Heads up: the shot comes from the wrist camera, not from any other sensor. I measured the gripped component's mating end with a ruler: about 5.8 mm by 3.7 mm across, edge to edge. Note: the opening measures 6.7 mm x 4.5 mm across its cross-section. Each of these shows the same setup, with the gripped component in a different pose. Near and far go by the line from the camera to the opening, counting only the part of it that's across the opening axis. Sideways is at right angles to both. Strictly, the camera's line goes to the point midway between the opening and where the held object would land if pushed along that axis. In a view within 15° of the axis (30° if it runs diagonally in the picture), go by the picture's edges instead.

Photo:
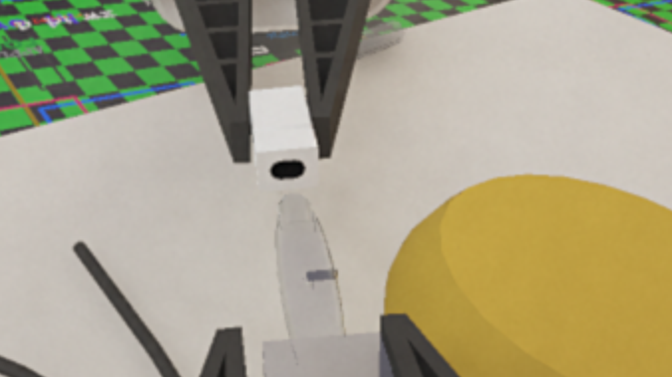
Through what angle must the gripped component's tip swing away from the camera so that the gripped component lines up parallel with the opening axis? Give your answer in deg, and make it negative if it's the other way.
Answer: 0.0
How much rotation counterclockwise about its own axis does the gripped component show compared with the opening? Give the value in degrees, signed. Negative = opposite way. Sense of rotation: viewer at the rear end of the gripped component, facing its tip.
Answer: 0.0
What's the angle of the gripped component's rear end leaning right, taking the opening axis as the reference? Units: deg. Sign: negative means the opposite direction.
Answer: 0.0
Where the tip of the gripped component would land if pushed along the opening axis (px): (287, 169)
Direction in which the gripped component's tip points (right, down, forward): [-0.01, -0.53, 0.85]

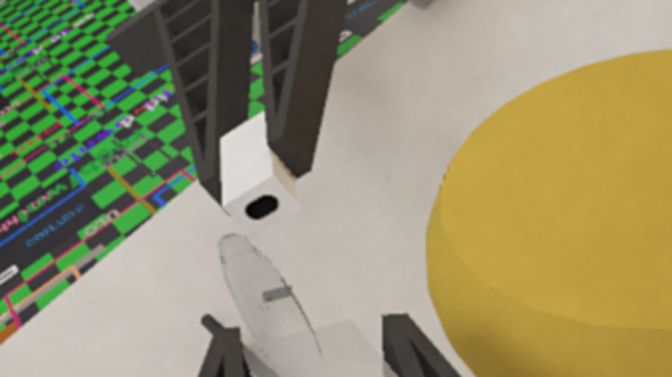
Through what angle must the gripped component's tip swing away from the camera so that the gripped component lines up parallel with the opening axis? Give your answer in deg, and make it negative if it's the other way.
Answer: -10.4
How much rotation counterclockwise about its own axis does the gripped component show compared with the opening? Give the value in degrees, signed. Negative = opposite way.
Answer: -31.4
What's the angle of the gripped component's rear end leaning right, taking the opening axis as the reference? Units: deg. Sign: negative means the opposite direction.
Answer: 14.3
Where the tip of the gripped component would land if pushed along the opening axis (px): (229, 227)
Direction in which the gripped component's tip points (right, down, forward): [-0.23, -0.33, 0.92]

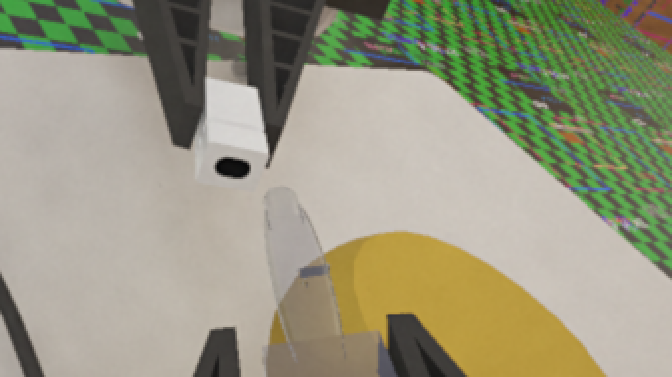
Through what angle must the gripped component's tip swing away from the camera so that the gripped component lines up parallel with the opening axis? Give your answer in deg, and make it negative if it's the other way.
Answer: 2.4
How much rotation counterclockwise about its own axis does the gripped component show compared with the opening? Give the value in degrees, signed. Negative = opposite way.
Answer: 21.1
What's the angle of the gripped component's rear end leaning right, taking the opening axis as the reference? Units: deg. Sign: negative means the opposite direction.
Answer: 2.6
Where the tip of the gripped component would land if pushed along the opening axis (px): (274, 172)
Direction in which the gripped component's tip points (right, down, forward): [-0.09, -0.57, 0.82]

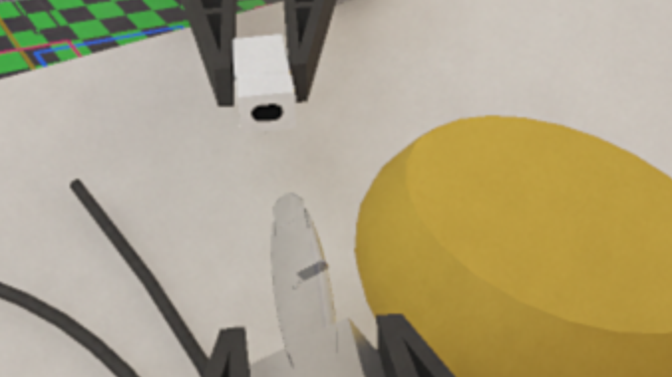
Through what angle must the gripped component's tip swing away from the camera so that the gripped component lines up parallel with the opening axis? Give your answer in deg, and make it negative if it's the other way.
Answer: -4.5
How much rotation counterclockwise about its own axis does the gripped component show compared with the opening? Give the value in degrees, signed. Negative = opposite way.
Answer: 29.3
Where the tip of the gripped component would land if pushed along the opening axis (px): (273, 113)
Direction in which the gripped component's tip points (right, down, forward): [-0.01, -0.53, 0.85]

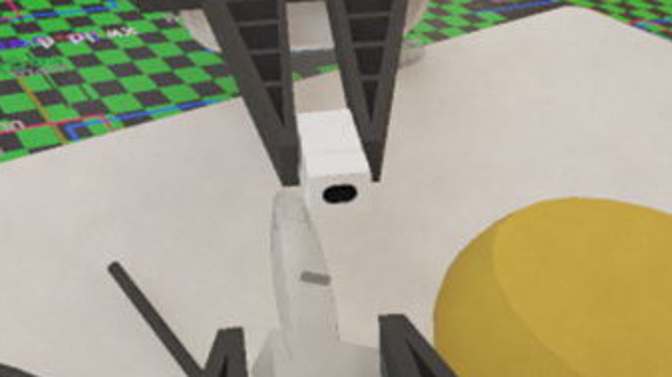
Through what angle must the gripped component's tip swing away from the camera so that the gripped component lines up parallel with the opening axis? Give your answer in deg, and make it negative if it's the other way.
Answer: 2.0
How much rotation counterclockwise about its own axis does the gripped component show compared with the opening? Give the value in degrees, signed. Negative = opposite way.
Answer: -22.0
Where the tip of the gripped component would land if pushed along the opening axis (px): (283, 175)
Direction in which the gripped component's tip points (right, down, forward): [-0.02, -0.55, 0.83]

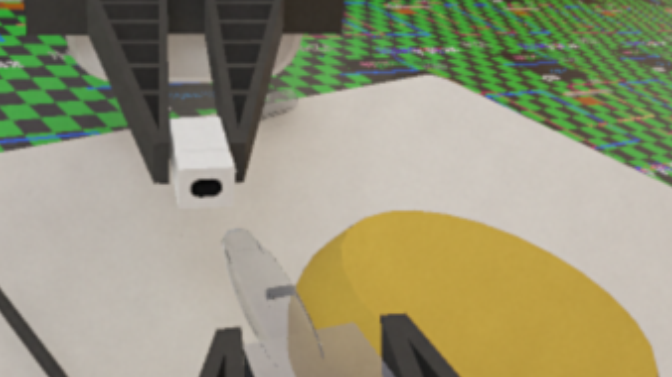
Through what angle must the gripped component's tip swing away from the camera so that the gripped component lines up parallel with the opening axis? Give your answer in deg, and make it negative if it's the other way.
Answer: -4.1
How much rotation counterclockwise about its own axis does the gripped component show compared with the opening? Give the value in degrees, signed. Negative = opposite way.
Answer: 4.6
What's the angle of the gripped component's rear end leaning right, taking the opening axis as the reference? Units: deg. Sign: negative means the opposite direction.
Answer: 6.8
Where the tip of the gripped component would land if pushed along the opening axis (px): (221, 182)
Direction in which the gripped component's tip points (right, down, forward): [-0.21, -0.35, 0.91]

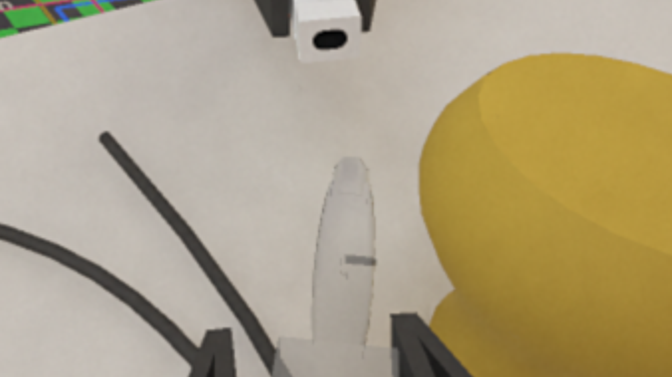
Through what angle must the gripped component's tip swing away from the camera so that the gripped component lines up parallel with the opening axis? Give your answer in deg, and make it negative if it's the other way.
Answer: 5.9
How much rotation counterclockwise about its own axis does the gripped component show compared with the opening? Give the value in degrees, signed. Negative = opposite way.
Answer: 0.4
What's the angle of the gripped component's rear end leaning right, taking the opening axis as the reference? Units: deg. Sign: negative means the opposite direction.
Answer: -14.1
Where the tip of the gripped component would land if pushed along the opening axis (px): (330, 79)
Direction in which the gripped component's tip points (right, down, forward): [0.18, -0.72, 0.67]

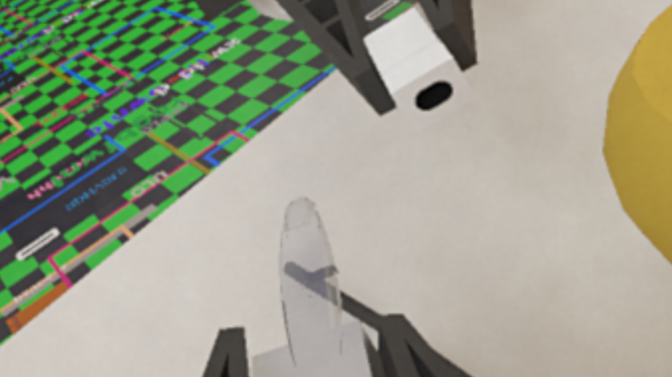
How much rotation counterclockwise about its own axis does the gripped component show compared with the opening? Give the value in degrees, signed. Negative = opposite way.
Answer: -6.6
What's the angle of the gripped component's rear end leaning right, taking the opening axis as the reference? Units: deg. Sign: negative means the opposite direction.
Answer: -4.1
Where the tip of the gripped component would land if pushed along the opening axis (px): (299, 200)
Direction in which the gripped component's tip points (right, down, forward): [0.04, -0.51, 0.86]
